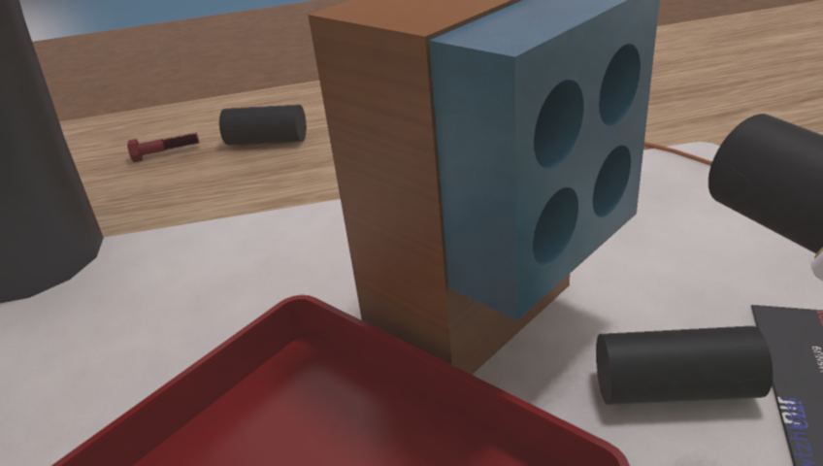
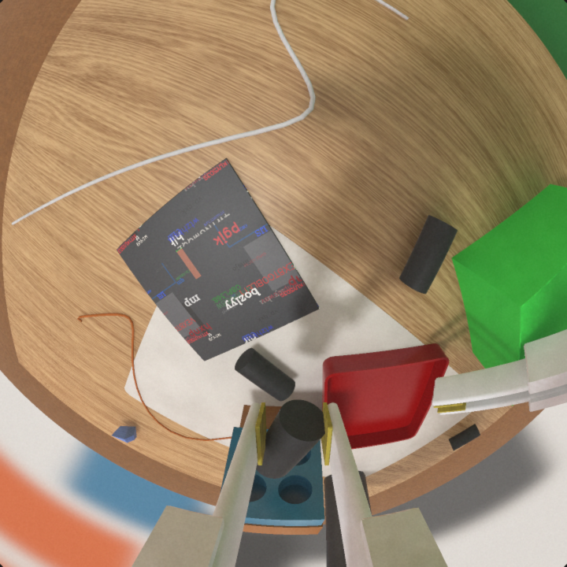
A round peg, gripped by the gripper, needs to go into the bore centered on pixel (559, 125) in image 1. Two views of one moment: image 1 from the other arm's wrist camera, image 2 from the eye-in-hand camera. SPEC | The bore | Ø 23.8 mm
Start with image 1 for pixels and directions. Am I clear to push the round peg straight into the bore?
No. Swing the round peg's back end 9.6° up in the image and 17.4° farther from the camera, pivoting on its tip. Move the round peg 2.6 mm down in the image and 14.2 mm closer to the camera. Then slide it straight in.
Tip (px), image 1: [744, 159]
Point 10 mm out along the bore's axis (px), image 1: [593, 133]
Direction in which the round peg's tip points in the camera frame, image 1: [-0.45, -0.46, 0.76]
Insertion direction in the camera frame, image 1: [-0.73, -0.32, 0.61]
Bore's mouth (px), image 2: [295, 489]
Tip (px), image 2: [272, 461]
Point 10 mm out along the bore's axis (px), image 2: [295, 485]
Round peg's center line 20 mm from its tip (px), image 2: [283, 447]
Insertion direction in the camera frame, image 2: [0.02, 0.91, 0.41]
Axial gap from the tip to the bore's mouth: 42.6 mm
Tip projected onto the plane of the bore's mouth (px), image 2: [275, 483]
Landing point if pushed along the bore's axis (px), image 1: [586, 121]
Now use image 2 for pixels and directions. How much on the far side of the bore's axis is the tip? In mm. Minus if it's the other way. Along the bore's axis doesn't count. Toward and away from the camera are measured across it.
5.4
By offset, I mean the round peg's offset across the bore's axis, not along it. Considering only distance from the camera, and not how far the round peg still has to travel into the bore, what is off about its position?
It is too far from the camera
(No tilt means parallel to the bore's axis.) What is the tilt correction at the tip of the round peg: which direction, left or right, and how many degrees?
Right, 19.8°
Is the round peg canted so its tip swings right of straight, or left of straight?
Left
